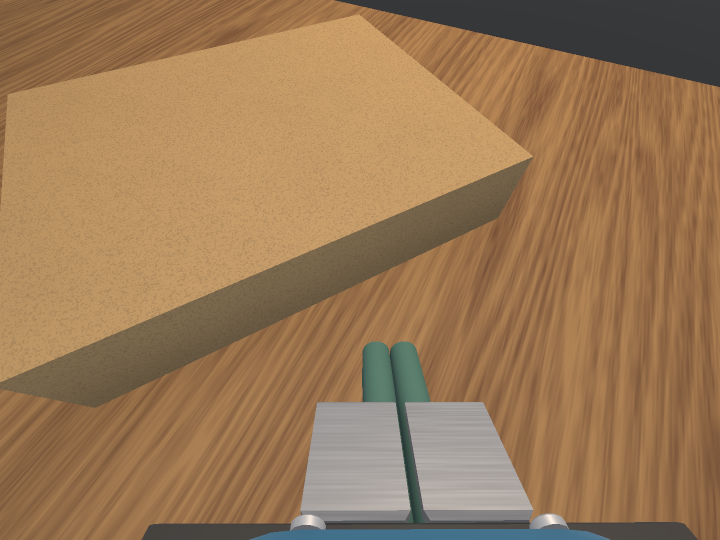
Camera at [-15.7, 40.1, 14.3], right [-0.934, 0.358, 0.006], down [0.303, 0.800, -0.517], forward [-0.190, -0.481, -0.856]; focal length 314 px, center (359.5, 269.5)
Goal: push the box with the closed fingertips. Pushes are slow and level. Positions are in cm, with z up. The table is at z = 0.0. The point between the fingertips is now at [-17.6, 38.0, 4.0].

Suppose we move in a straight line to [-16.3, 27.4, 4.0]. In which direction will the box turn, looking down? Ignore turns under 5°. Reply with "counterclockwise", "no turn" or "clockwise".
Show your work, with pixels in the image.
The push goes from [388, 365] to [276, 165].
In the image, it goes mostly up.
The center of mass is at [262, 158]. Projected to the push's height, it's at [253, 131].
The push's line passes through the center of mass.
Pushing up, through the center of mass, slides it with almost no turn.
Answer: no turn
